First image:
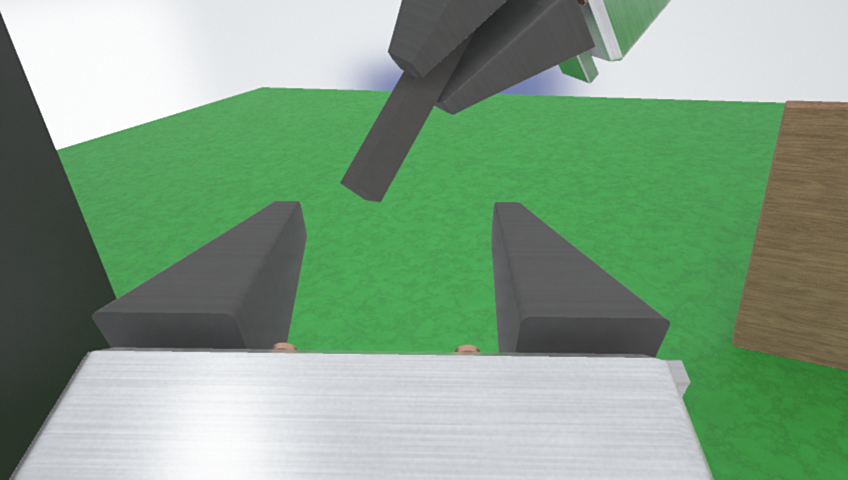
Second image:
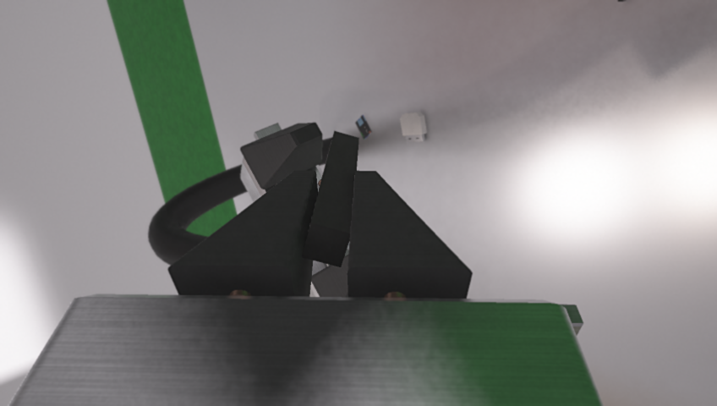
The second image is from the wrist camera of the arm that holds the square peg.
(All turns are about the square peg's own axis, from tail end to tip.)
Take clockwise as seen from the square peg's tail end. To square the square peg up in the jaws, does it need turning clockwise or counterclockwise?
counterclockwise

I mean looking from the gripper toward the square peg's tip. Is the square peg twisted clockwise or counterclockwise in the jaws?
clockwise

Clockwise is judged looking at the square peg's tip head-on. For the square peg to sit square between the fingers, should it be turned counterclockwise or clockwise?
clockwise
